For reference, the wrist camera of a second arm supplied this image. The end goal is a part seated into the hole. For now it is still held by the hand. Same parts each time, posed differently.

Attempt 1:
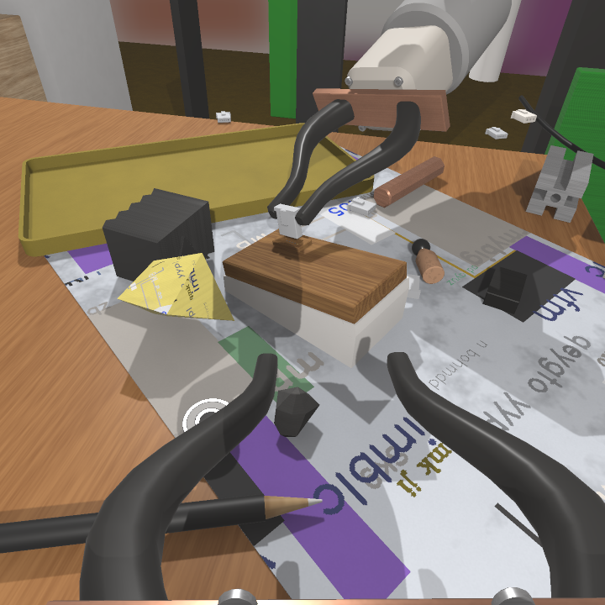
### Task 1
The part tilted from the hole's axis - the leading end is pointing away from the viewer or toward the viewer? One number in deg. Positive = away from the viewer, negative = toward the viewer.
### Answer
0.0
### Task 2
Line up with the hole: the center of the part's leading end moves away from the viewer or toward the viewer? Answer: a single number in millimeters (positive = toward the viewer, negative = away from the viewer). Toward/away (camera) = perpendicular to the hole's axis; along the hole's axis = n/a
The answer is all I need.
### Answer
0.0
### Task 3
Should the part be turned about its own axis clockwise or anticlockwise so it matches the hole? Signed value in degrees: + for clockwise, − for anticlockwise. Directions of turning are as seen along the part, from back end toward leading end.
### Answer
0.0
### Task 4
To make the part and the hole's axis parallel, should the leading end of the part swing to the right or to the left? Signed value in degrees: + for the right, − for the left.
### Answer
0.0
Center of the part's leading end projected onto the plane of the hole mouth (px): (291, 239)
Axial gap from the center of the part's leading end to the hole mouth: 2.8 mm

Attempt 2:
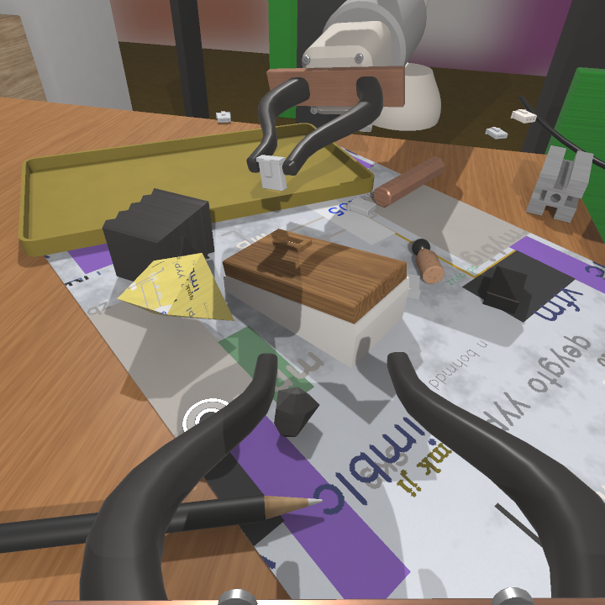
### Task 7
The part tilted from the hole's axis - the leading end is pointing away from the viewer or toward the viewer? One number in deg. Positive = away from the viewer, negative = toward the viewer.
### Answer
0.5
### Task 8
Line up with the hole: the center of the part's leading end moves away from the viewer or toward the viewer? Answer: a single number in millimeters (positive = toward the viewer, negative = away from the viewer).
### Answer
2.8
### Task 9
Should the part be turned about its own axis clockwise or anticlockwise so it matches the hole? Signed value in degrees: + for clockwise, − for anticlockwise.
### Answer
5.9
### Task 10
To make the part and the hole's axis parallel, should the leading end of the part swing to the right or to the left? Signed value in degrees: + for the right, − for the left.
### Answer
1.0
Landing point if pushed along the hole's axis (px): (282, 239)
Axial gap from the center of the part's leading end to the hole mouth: 28.9 mm

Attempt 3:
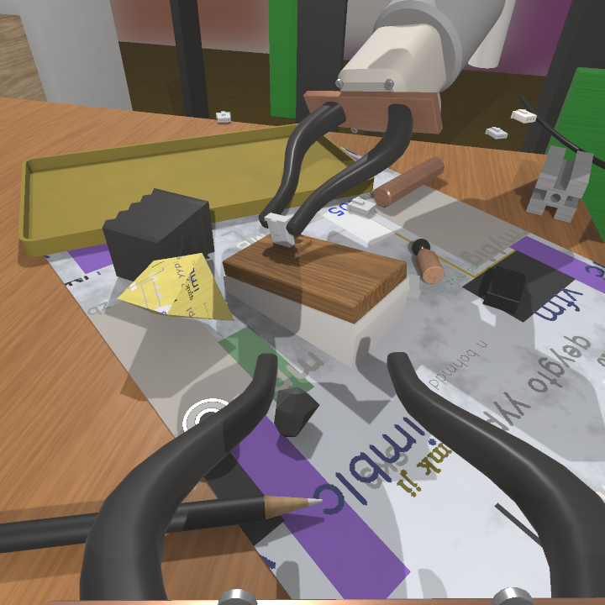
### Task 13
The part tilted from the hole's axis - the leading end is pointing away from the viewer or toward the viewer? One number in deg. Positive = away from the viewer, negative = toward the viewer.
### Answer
4.2
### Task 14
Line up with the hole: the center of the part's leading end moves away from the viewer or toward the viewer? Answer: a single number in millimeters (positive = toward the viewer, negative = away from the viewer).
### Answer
-3.7
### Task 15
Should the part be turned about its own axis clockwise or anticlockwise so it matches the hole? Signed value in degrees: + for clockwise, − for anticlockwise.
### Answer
0.0
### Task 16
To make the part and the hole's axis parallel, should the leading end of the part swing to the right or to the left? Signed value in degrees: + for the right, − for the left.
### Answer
-4.3
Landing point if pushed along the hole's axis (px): (283, 244)
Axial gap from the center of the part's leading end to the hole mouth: 0.4 mm

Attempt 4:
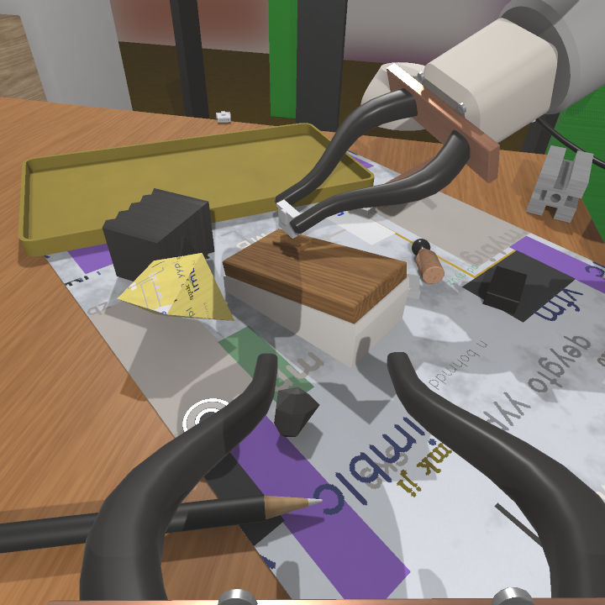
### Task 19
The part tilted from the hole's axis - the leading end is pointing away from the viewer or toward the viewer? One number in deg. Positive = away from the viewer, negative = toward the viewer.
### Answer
19.0
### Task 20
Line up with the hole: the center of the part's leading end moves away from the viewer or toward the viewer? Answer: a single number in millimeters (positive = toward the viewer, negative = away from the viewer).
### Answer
5.8
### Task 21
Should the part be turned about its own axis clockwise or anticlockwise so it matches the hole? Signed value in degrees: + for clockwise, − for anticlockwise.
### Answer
-12.2
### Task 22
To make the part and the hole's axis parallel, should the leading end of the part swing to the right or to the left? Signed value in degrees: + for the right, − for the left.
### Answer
6.0
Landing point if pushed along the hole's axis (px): (289, 235)
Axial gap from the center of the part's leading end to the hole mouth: 2.9 mm

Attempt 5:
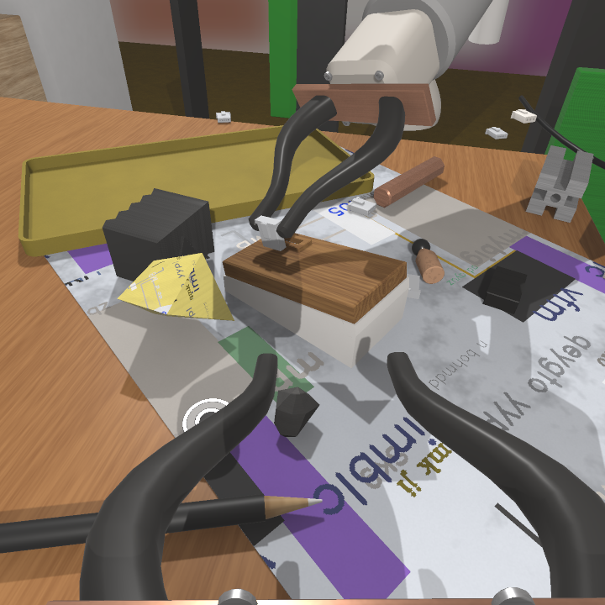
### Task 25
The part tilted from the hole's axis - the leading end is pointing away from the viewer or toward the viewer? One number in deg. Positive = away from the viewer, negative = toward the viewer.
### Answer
3.3
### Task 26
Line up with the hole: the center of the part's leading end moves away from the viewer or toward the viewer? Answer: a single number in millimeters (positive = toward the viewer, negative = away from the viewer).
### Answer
-9.0
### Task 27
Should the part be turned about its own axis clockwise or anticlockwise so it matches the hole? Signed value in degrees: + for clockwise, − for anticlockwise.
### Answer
0.0
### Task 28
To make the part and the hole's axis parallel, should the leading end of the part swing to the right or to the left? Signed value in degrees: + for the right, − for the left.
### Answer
-3.9
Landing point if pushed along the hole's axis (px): (275, 249)
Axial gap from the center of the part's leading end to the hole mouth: 1.8 mm

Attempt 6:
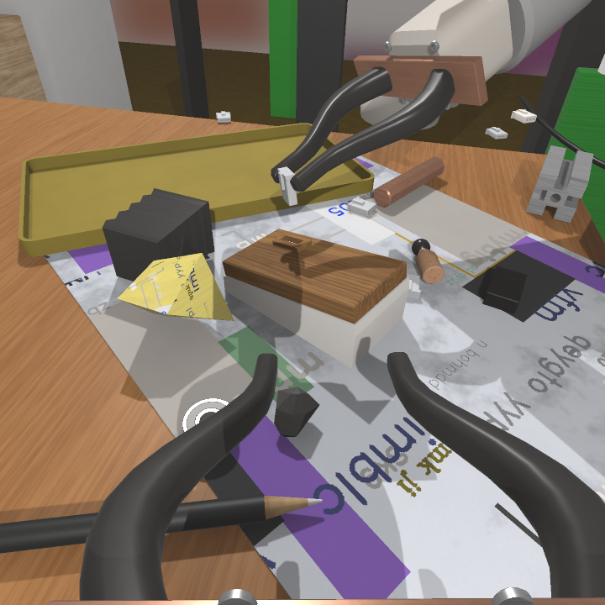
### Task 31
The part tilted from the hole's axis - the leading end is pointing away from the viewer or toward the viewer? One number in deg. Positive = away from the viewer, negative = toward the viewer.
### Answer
0.0
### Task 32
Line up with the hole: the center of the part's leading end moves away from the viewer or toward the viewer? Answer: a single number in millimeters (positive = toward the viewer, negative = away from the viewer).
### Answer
0.2
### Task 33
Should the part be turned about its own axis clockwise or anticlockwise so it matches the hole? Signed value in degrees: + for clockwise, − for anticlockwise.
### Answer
-32.0
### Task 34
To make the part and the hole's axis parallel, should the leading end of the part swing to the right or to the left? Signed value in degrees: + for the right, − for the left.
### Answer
0.0
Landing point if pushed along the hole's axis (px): (295, 239)
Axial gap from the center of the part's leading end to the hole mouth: 21.7 mm
